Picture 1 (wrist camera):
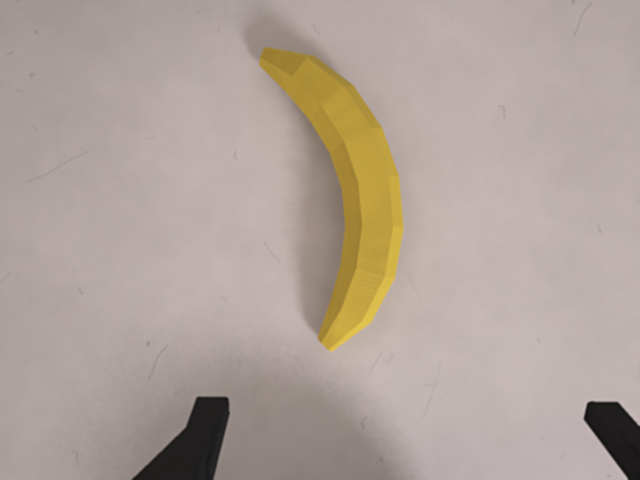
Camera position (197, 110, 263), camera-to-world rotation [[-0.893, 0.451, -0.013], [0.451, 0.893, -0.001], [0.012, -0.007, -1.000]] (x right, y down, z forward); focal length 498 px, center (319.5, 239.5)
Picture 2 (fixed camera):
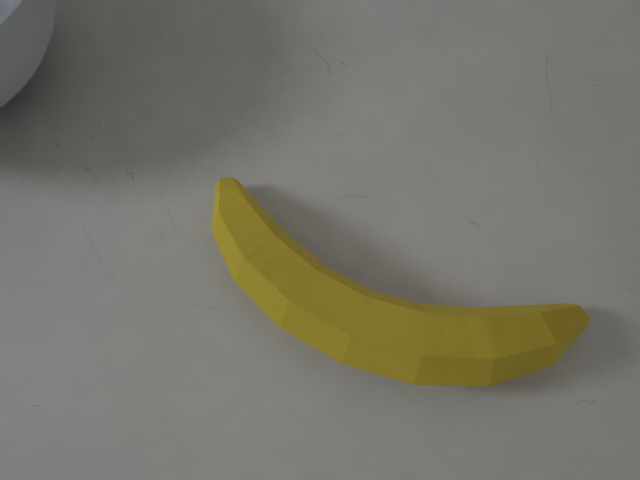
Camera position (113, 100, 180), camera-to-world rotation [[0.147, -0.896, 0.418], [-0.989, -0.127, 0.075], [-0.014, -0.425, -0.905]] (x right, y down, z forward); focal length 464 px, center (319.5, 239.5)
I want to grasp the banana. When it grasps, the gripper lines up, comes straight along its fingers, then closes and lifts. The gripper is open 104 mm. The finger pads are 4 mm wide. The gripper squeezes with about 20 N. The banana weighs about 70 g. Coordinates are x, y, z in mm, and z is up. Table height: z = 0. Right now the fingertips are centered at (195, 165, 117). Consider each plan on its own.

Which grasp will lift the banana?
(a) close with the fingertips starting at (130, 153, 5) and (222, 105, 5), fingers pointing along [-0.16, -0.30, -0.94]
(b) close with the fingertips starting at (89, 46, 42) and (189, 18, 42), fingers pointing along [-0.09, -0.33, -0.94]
(a)

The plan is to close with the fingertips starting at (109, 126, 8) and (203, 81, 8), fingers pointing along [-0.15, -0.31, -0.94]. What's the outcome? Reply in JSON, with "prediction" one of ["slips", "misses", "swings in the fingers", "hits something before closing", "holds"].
{"prediction": "holds"}

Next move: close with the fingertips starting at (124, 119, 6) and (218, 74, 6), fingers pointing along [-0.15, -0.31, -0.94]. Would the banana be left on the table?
No.

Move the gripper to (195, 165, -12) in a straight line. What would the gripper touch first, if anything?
The table
